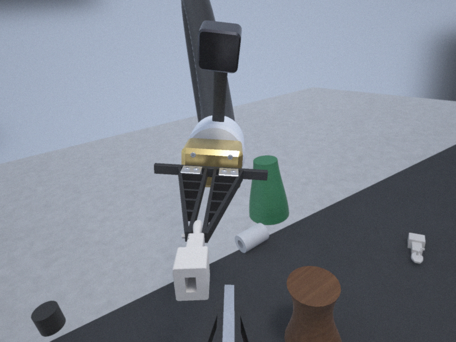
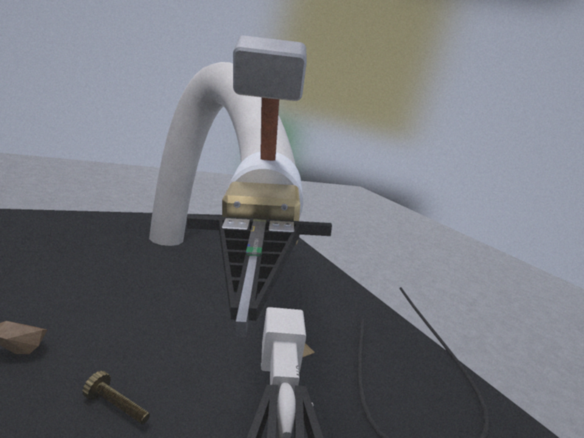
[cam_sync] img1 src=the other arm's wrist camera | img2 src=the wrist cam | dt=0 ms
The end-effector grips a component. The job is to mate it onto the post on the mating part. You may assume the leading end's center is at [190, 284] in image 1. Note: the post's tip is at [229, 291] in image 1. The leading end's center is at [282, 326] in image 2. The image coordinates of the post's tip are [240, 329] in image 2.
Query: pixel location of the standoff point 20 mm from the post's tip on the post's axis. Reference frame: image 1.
[229, 263]
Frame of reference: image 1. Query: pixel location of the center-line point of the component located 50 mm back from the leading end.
[198, 227]
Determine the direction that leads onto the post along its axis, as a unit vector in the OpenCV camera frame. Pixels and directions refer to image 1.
[-0.01, 0.37, -0.93]
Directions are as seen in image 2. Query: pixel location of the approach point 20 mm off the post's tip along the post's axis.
[234, 362]
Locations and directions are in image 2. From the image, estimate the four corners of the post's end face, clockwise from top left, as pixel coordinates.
[235, 321], [246, 321], [245, 337], [235, 336]
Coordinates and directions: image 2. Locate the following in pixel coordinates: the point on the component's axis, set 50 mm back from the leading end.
[285, 431]
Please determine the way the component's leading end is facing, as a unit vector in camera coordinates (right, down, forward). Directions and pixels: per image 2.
[-0.05, -0.38, 0.92]
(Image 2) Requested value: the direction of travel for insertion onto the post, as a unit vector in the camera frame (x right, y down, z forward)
[-0.01, -0.38, 0.93]
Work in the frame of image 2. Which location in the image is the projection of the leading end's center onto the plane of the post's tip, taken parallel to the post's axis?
[282, 326]
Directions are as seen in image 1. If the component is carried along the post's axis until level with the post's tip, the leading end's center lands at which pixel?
[190, 285]
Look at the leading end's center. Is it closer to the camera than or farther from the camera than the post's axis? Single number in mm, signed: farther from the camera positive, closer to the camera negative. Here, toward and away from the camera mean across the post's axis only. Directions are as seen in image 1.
-2
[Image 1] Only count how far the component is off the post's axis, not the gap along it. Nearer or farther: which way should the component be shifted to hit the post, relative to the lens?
Farther
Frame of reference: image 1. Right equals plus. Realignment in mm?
18 mm
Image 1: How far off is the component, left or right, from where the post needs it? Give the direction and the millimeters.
18 mm left
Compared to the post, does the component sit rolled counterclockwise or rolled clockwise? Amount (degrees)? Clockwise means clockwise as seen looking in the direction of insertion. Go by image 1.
Clockwise, 4°
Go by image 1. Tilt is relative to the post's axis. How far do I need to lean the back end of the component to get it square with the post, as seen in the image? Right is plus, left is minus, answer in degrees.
2°
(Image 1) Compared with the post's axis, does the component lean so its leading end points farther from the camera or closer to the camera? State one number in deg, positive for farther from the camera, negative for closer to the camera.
0
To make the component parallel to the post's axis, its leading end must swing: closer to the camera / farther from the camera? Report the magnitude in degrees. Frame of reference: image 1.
0°
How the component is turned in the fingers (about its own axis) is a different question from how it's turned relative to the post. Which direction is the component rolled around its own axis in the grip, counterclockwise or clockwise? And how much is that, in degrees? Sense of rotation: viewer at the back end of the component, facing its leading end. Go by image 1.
Clockwise, 5°
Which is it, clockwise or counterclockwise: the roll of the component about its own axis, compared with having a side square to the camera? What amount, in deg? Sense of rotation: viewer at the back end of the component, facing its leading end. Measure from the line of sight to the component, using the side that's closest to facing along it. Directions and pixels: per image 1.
Clockwise, 11°
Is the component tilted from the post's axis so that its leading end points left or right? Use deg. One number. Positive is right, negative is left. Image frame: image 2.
-2
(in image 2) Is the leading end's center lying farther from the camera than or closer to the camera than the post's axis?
Closer
